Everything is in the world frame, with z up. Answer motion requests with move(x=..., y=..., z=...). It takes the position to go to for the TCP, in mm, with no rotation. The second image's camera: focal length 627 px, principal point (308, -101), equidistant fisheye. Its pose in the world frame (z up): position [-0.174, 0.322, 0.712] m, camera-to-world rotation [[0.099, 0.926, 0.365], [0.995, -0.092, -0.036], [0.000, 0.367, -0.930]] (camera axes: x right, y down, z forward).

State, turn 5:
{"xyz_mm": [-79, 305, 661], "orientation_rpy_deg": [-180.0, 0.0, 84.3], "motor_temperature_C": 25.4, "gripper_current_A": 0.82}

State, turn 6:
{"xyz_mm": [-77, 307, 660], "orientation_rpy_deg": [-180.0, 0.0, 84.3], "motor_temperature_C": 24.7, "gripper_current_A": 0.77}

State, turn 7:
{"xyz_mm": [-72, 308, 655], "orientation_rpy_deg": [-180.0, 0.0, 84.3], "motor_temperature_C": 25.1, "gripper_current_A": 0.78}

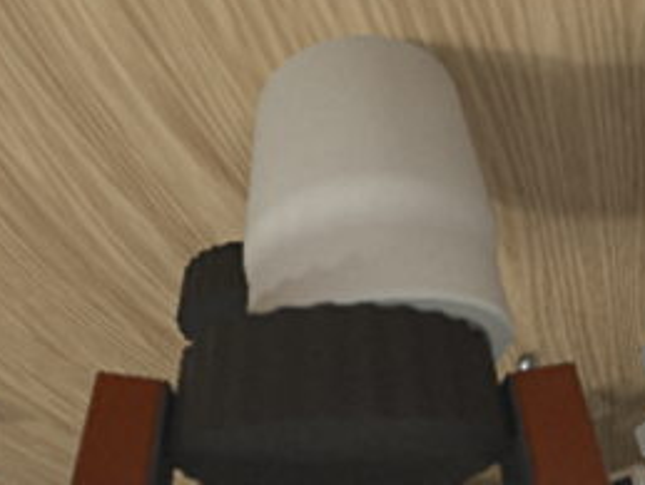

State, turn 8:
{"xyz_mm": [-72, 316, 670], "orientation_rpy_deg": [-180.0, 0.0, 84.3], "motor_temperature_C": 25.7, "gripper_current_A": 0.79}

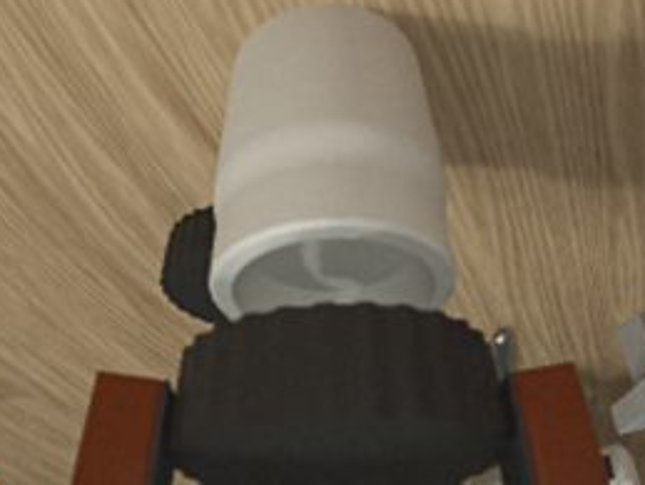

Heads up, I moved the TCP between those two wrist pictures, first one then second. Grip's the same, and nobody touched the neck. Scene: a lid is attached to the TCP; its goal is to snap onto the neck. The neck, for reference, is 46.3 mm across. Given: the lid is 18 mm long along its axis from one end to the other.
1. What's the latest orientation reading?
[-180.0, 0.0, 84.3]
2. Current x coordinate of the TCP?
-72 mm
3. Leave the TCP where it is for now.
move(x=-72, y=316, z=670)
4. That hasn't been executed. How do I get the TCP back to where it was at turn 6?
move(x=-77, y=307, z=660)
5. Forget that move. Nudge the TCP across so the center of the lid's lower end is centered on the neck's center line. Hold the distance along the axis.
move(x=-72, y=316, z=670)
